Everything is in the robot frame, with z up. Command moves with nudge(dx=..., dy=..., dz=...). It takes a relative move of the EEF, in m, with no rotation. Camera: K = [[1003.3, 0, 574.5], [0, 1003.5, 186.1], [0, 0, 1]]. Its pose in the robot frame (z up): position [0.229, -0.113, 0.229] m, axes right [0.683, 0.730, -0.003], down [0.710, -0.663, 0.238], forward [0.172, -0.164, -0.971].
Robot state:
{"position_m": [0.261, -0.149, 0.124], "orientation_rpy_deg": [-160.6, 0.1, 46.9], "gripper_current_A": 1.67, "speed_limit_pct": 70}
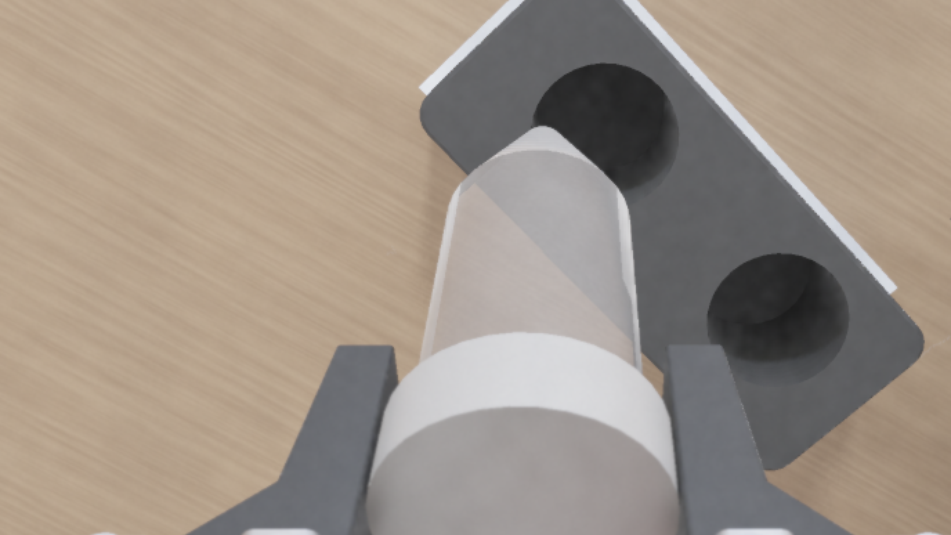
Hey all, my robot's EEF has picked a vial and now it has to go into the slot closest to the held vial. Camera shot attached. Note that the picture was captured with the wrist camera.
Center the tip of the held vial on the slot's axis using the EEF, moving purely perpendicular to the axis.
nudge(dx=0.009, dy=0.006, dz=0.000)
